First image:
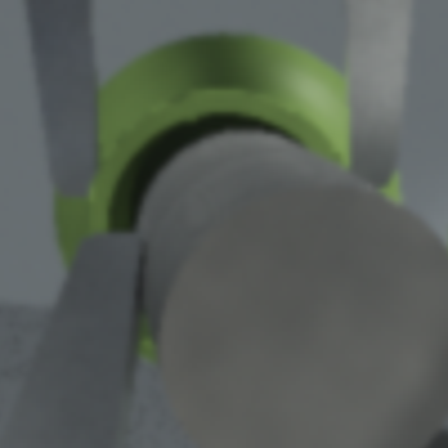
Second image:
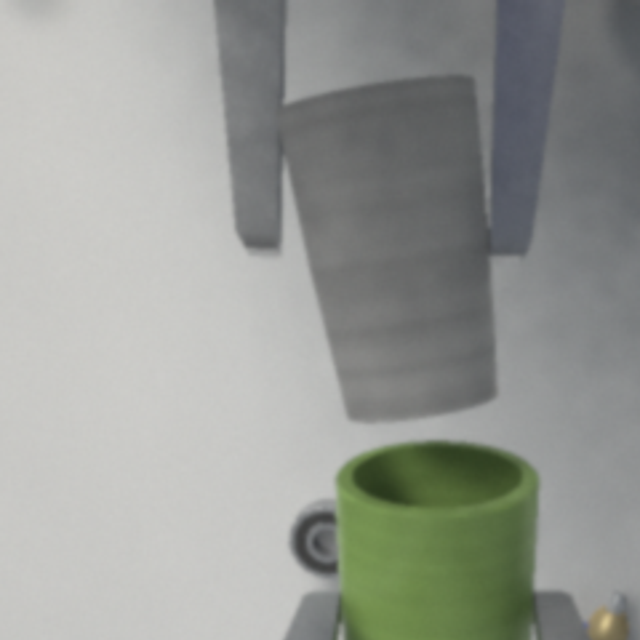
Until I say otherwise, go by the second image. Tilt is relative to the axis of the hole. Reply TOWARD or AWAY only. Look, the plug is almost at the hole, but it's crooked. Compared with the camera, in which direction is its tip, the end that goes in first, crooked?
TOWARD
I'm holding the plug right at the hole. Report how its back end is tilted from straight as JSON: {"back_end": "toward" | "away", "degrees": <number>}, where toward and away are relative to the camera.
{"back_end": "away", "degrees": 9}
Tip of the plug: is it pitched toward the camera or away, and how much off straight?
Toward, 9°
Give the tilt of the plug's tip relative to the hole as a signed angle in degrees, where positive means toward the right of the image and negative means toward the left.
+9°
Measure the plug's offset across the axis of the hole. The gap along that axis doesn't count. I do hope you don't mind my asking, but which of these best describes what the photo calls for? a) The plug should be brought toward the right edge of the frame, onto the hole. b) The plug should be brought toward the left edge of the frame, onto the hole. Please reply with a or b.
a
